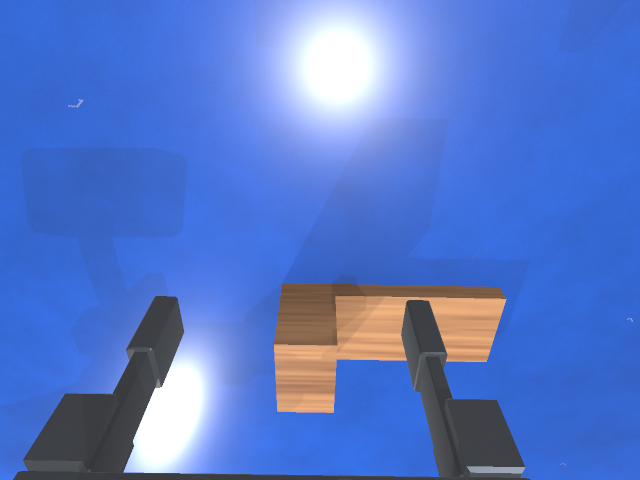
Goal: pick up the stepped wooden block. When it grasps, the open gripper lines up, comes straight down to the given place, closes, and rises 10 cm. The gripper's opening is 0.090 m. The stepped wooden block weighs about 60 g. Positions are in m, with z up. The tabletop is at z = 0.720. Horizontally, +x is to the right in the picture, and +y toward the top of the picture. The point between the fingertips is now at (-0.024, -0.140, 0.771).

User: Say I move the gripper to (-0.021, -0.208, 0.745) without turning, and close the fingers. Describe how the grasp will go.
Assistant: It's held firmly, and lifts cleanly.

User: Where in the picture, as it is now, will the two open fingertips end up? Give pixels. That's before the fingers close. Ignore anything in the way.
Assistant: (221, 381) and (387, 383)

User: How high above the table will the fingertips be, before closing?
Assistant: 0.025 m

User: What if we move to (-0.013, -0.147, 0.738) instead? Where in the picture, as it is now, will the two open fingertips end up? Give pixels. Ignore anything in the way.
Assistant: (225, 282) and (412, 285)

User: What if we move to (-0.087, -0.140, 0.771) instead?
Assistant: (27, 314) and (249, 317)

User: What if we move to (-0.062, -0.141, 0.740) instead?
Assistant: (120, 272) and (312, 275)

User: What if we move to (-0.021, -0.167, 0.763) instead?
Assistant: (203, 348) and (401, 351)

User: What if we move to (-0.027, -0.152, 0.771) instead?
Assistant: (180, 336) and (394, 339)

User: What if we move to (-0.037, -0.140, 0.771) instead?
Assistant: (148, 314) and (370, 318)

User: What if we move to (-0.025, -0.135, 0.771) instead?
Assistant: (178, 305) and (403, 308)
